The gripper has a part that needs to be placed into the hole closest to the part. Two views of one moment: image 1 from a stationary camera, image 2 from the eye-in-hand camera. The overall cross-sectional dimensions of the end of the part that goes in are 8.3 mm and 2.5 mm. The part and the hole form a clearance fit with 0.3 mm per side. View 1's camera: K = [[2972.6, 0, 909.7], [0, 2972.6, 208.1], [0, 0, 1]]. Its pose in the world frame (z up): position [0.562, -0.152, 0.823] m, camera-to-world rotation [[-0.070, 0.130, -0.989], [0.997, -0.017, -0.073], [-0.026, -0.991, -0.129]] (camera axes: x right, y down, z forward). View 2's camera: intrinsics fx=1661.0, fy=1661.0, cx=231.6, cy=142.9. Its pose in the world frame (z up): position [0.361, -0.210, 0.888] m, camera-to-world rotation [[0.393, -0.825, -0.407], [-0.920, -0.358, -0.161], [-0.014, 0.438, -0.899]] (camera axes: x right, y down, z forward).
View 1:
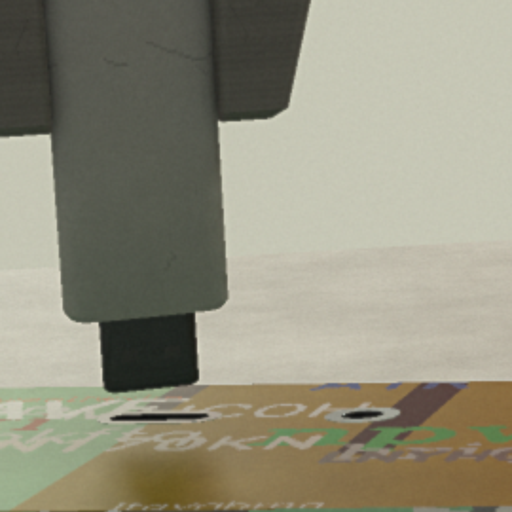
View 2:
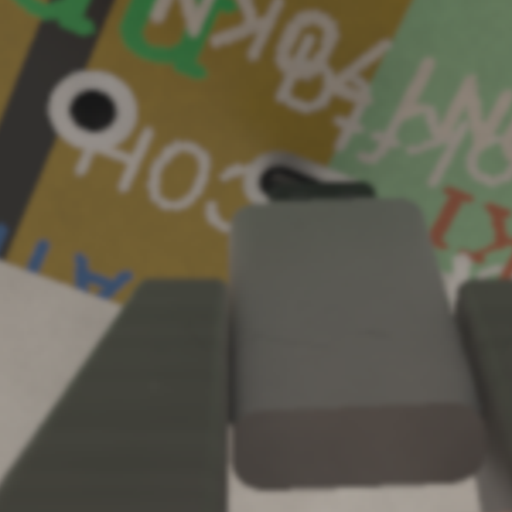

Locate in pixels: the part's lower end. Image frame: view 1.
[151, 386]
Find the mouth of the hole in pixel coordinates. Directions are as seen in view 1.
[159, 417]
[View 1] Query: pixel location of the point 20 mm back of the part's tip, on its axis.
[137, 166]
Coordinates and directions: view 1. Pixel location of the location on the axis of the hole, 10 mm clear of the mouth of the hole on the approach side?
[152, 306]
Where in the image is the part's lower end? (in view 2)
[321, 195]
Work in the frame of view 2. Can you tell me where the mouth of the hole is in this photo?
[312, 195]
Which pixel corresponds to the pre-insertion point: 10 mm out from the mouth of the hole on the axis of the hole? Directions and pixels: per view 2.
[316, 259]
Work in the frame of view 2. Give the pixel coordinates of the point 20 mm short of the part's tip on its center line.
[337, 305]
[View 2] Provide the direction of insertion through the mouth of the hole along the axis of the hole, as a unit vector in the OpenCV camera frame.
[0.01, -0.44, 0.90]
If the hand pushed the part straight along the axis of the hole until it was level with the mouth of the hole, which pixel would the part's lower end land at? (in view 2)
[320, 176]
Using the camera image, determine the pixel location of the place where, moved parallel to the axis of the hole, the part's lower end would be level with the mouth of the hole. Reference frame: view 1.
[153, 421]
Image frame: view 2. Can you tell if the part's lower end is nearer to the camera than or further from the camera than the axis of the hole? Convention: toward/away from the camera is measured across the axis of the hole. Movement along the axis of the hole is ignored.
Nearer
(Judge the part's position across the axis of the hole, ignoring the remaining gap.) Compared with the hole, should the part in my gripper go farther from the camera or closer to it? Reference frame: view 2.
It should go farther from the camera.
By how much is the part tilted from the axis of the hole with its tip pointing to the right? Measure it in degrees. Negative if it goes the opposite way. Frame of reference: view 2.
-1
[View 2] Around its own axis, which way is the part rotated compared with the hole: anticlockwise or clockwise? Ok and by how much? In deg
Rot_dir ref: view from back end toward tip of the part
26° anticlockwise
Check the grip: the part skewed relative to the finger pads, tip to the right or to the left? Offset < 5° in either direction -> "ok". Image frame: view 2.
ok
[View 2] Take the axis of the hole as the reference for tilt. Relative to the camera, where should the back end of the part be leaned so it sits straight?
Away from the camera
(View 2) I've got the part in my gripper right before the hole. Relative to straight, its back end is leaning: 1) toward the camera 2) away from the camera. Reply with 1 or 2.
1
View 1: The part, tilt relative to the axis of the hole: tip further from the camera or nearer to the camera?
Further
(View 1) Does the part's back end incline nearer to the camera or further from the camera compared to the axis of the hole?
Nearer
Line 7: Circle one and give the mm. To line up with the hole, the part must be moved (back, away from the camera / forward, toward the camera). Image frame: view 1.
Back, away from the camera, 2 mm
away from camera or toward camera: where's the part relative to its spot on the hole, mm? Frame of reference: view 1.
toward camera, 2 mm
